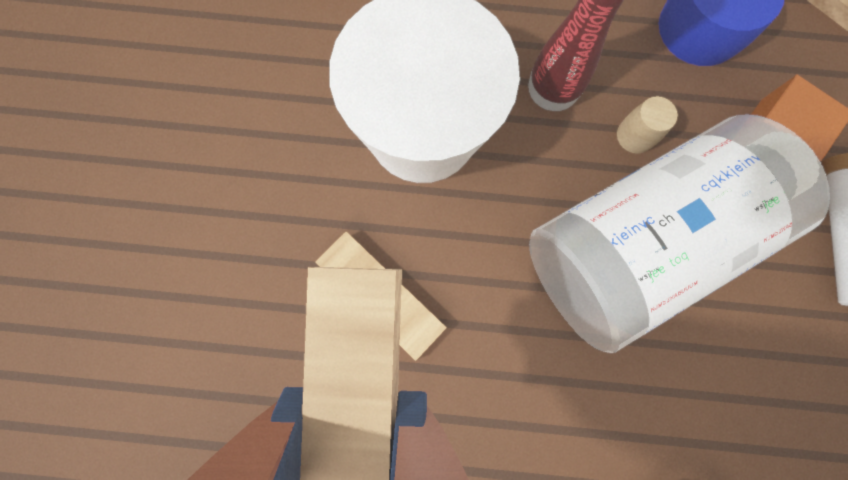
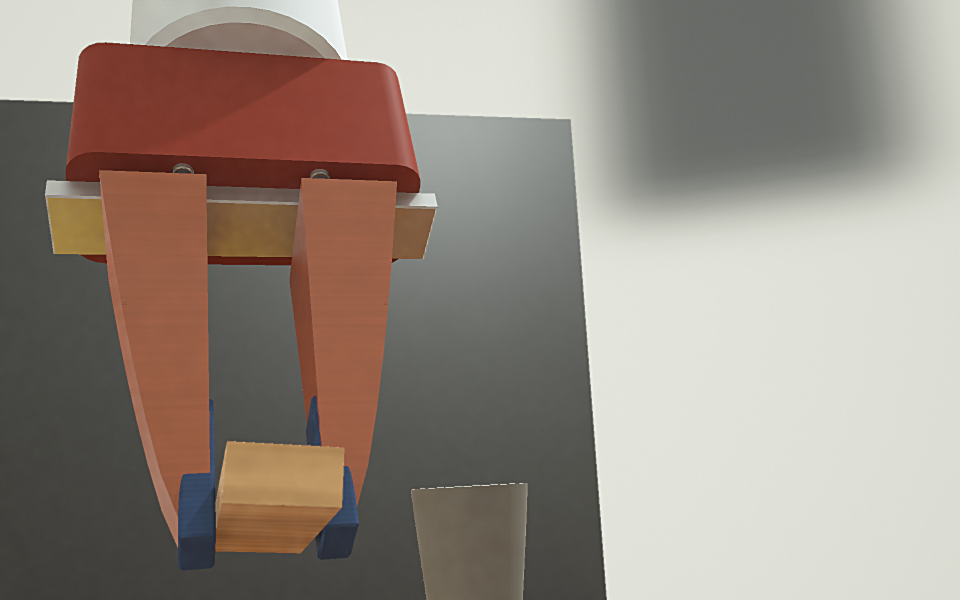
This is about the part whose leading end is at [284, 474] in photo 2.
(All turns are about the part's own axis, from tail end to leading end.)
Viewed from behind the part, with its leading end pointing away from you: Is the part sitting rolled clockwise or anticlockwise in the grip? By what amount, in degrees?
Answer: anticlockwise, 5.6°

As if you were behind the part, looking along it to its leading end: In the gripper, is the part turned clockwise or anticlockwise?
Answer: anticlockwise
